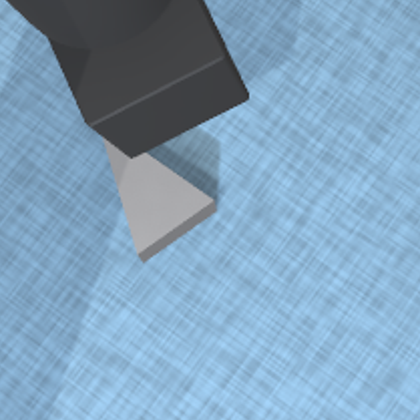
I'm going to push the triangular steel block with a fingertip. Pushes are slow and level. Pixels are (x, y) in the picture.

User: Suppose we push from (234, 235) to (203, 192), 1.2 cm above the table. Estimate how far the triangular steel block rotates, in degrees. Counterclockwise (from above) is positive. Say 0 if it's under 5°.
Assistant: 19

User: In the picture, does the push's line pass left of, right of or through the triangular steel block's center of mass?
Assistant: Right of it

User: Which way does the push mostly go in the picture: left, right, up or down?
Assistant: up
